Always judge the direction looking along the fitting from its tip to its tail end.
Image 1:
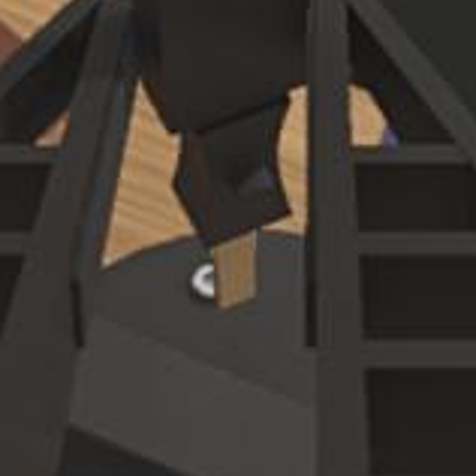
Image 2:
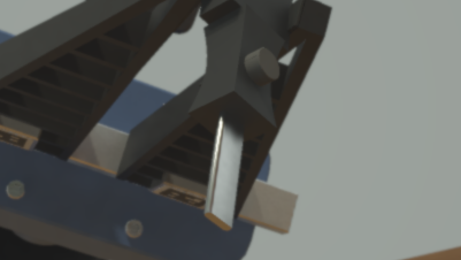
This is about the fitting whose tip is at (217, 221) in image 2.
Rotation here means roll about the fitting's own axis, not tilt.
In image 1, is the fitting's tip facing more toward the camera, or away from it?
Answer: Away

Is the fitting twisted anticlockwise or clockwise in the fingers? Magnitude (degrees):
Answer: Clockwise, 26°
